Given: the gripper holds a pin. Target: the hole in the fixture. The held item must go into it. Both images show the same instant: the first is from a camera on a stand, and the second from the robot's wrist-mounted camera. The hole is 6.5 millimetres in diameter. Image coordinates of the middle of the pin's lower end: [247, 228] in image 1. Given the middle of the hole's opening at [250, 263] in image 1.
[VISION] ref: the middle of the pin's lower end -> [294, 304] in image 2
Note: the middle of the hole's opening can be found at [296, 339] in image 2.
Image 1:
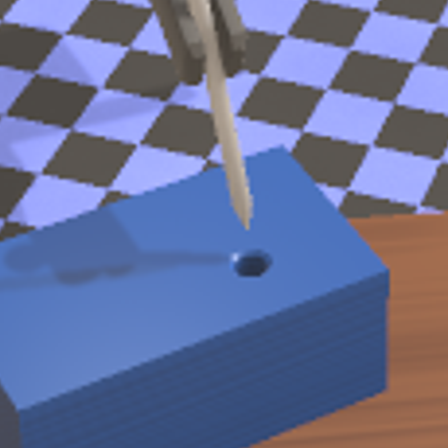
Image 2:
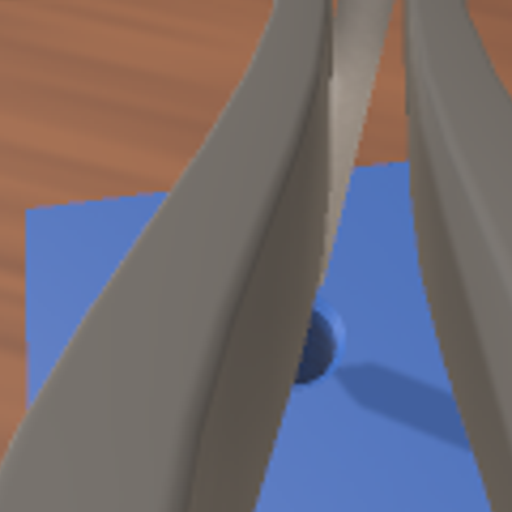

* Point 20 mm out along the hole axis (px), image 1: [248, 181]
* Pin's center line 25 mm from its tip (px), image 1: [224, 124]
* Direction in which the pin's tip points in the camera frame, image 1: [0.10, 0.81, 0.57]
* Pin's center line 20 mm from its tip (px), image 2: [325, 171]
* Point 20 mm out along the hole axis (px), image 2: [292, 197]
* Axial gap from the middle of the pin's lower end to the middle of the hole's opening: 7.6 mm
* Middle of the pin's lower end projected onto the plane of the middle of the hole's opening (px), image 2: [296, 356]
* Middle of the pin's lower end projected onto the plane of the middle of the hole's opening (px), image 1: [248, 258]

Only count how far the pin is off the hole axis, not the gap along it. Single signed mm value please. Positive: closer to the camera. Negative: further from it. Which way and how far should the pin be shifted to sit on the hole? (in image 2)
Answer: -1.4

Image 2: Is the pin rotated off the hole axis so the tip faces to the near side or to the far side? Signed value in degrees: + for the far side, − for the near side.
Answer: 4

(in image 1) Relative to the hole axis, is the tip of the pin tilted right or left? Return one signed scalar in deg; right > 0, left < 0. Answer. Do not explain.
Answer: 8

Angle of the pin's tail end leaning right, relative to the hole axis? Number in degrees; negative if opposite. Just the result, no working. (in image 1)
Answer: -8
